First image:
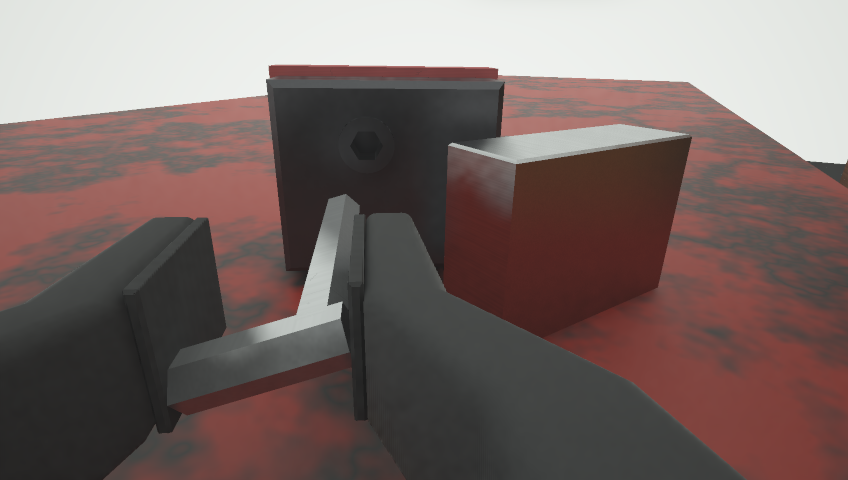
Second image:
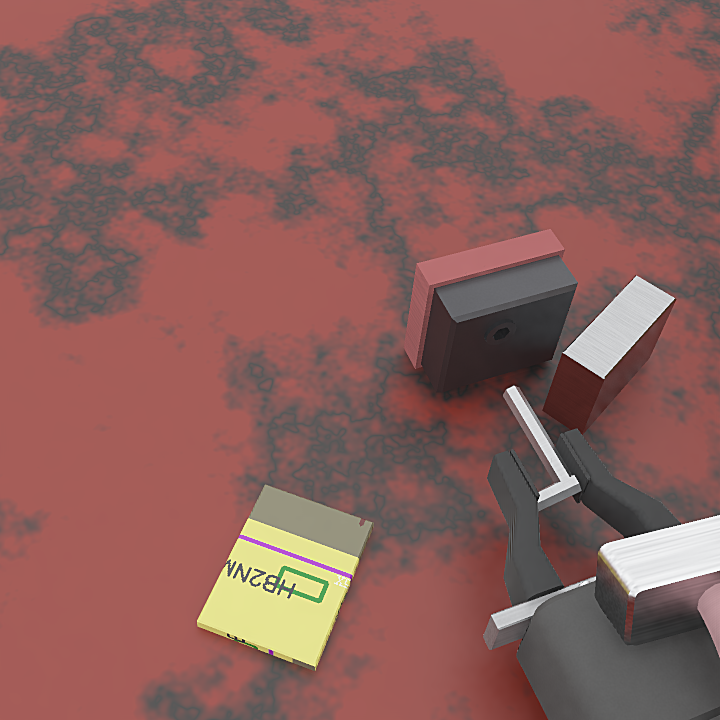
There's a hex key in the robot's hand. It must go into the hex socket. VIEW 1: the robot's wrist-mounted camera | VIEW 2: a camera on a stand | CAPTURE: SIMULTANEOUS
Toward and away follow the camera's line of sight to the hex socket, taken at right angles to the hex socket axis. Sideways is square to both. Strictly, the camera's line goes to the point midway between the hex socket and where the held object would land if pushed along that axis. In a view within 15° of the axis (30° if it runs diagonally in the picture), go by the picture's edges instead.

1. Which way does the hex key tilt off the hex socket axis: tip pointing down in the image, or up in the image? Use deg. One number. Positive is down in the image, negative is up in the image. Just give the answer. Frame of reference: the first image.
0
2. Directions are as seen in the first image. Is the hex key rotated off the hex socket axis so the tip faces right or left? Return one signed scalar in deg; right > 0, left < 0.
0
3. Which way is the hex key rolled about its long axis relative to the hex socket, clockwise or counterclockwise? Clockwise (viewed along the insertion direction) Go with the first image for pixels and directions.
Counterclockwise
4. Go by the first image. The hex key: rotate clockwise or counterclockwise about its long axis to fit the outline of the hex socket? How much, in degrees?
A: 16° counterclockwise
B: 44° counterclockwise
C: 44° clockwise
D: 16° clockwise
D
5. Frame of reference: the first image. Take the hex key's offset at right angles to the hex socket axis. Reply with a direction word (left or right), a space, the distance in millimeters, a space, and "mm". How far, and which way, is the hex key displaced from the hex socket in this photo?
left 5.3 mm
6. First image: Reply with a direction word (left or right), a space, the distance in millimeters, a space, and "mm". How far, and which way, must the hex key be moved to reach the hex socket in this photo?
right 5.3 mm
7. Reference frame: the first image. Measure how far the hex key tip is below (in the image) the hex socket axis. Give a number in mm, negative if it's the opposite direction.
9.2
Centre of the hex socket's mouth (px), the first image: (366, 146)
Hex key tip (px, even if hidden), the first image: (342, 210)
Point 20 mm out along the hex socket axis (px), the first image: (365, 164)
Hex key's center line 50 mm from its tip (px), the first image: (318, 350)
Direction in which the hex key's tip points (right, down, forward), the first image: [-0.10, -0.37, 0.92]
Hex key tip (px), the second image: (510, 390)
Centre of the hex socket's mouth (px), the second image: (501, 333)
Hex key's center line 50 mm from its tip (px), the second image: (570, 490)
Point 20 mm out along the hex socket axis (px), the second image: (523, 370)
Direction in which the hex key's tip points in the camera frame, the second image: [-0.37, -0.75, 0.55]
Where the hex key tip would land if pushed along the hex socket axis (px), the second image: (486, 351)
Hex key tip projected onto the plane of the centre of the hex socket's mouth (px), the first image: (347, 182)
